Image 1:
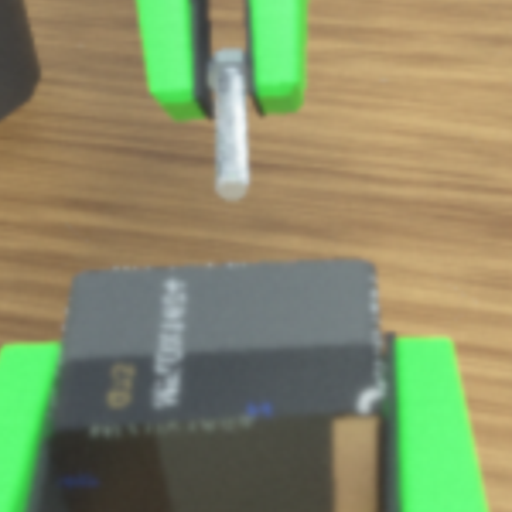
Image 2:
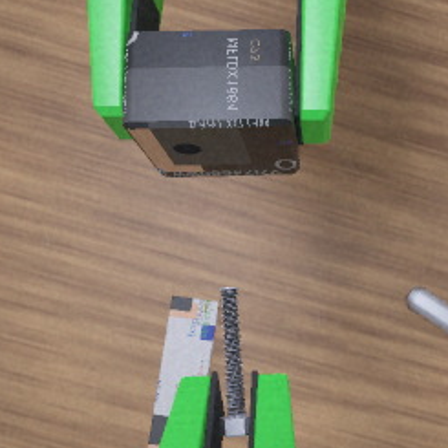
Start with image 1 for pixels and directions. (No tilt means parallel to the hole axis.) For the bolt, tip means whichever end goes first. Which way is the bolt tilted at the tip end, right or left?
Right

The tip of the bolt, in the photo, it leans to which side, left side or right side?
right

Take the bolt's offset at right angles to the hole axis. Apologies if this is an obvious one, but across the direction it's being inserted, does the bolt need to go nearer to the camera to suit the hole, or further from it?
nearer

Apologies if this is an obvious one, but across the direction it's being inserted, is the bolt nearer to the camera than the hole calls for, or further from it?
further

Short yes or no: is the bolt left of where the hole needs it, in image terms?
Yes

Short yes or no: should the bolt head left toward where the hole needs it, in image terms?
No

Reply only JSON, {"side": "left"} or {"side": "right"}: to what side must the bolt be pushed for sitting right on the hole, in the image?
{"side": "right"}

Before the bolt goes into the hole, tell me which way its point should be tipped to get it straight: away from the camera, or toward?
Away
